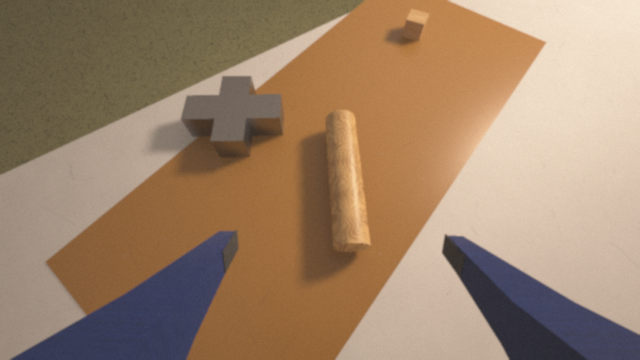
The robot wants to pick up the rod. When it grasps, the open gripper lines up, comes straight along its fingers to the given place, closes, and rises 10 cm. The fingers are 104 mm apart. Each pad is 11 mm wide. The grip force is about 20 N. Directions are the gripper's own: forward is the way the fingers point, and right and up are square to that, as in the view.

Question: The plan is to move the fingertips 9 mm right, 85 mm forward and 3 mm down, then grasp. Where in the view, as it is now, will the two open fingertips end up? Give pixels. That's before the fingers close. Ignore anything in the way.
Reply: (279, 188) and (410, 190)

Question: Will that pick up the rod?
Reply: No.

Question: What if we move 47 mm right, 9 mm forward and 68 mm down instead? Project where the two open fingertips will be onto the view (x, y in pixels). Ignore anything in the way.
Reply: (326, 331) and (497, 335)

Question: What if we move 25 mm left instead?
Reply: (189, 238) and (394, 242)

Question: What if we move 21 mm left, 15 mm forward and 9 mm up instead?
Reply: (206, 210) and (395, 214)

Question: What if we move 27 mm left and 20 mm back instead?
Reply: (164, 261) and (400, 266)
